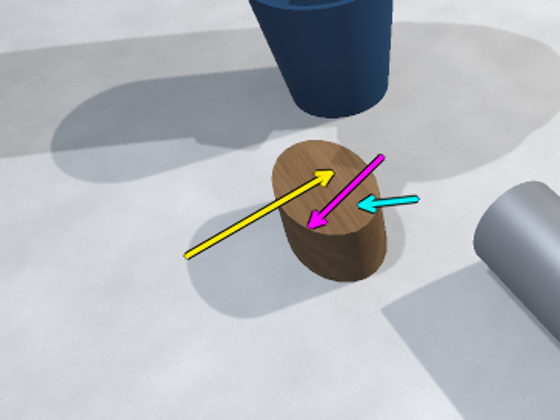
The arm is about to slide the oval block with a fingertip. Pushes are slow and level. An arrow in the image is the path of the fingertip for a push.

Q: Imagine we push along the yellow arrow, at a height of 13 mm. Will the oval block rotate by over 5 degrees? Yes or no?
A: Yes
